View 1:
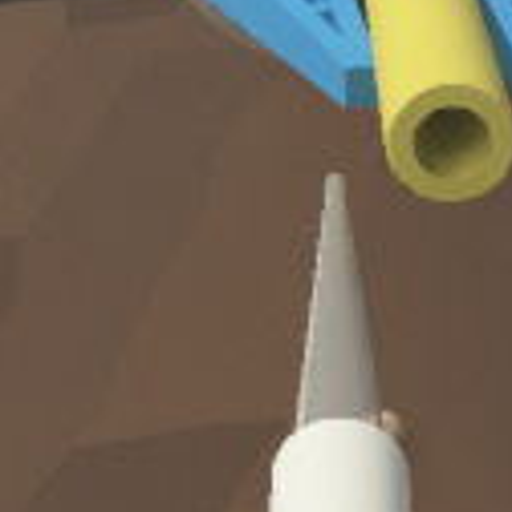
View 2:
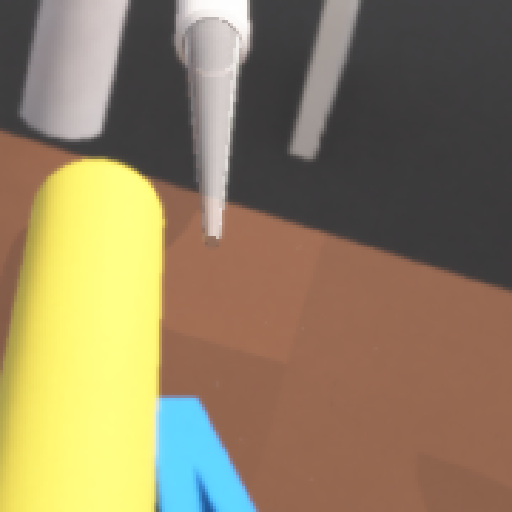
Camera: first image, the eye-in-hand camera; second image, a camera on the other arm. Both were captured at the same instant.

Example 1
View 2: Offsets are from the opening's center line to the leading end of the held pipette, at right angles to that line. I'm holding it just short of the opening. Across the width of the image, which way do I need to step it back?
To the left.
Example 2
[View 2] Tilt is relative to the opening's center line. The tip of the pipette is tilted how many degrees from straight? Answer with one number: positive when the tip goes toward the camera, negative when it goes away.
+2.9°
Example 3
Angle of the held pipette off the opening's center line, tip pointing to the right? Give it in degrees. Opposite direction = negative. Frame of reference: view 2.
-1.1
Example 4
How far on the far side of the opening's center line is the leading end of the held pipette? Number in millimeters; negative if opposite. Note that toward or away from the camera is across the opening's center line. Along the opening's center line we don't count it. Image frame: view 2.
3
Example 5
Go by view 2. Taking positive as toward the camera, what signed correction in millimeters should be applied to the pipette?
+3 mm
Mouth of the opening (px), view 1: (452, 143)
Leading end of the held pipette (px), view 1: (335, 180)
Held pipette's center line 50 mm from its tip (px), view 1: (339, 439)
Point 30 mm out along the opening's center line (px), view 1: (478, 261)
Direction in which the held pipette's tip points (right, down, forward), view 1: [-0.02, -0.31, 0.95]
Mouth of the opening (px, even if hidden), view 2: (97, 215)
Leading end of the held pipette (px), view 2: (211, 242)
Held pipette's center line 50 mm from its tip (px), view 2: (212, 57)
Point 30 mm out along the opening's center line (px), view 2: (111, 85)
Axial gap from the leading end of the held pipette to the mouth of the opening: 1 mm
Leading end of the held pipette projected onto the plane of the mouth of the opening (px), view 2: (211, 249)
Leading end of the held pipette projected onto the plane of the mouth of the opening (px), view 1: (335, 175)
